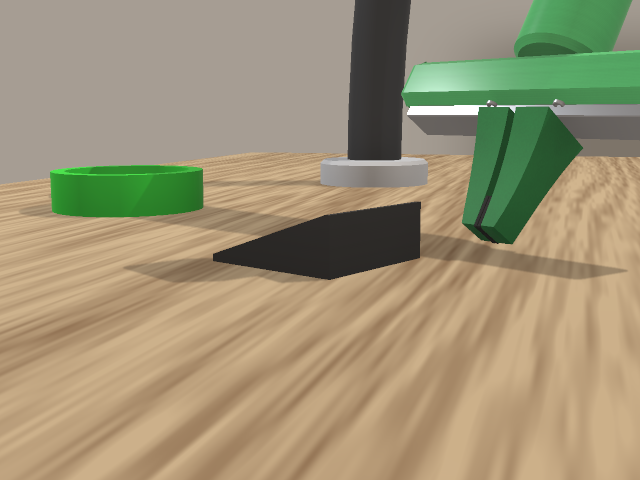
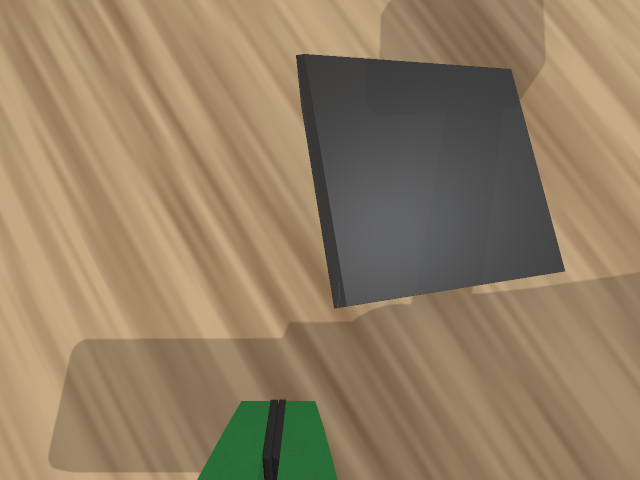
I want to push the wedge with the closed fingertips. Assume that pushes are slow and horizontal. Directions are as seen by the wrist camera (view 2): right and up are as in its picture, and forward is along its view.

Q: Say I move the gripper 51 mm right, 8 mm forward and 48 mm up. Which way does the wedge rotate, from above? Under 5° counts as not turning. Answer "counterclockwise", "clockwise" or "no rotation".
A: counterclockwise
